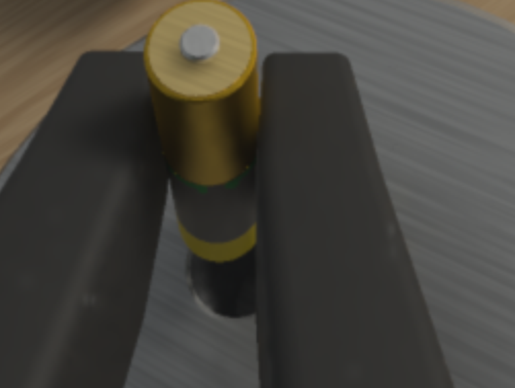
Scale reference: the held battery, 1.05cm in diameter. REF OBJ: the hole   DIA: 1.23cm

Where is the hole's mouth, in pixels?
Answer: (238, 260)

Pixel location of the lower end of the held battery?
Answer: (221, 217)

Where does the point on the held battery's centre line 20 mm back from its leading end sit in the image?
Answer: (213, 151)

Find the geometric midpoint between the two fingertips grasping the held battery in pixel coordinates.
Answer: (214, 128)

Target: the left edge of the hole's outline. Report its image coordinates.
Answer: (189, 264)

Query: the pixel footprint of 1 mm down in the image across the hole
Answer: 8.9

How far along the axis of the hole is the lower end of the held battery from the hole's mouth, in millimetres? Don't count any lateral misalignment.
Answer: 2.3 mm

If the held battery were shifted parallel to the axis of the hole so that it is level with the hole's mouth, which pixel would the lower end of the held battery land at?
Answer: (226, 222)

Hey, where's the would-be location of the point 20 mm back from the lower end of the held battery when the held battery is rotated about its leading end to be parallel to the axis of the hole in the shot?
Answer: (168, 161)

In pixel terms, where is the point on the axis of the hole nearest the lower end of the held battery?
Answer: (232, 255)

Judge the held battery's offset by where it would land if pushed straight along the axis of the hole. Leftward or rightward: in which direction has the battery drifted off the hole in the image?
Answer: Leftward

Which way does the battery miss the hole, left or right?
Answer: left

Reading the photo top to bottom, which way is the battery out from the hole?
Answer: Toward the top

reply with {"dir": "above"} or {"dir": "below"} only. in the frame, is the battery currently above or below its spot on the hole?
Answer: {"dir": "above"}

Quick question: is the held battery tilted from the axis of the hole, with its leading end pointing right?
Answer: no

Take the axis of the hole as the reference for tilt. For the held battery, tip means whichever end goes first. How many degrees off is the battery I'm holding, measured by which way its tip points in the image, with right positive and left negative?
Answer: -14°

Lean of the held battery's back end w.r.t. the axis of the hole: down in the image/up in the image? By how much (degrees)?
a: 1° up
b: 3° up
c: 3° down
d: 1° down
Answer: b

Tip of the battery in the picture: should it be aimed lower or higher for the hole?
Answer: higher
